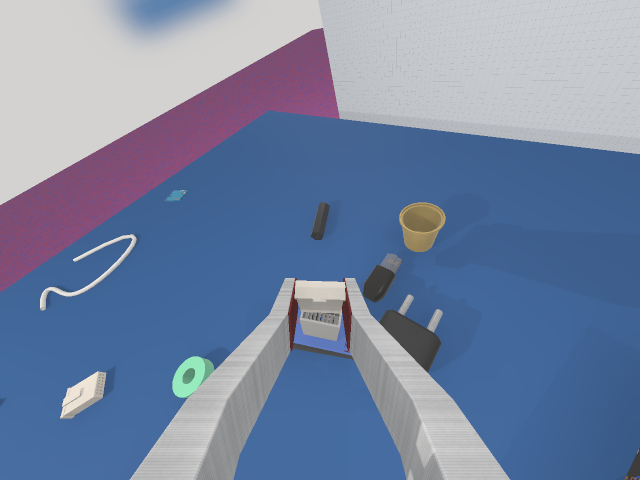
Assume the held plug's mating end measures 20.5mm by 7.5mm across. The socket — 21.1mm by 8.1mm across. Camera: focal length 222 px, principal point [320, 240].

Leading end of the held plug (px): [321, 305]
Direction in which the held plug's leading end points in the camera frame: [0.02, 0.52, 0.85]
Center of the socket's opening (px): [321, 314]
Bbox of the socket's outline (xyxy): [302, 304, 340, 325]
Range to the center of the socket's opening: 13.8 cm
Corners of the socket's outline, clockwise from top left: [305, 304], [340, 311], [338, 325], [302, 317]
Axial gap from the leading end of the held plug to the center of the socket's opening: 14.7 mm
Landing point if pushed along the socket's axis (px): [321, 314]
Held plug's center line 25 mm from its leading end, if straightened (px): [320, 286]

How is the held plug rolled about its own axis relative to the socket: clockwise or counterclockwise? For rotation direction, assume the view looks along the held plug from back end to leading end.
Counterclockwise

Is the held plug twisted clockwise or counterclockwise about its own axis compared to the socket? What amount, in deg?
Counterclockwise, 9°

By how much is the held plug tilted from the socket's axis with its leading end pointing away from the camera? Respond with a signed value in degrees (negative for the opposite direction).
5

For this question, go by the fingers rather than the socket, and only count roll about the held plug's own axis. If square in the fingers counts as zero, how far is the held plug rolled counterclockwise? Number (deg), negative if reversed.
-2
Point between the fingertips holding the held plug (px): [320, 294]
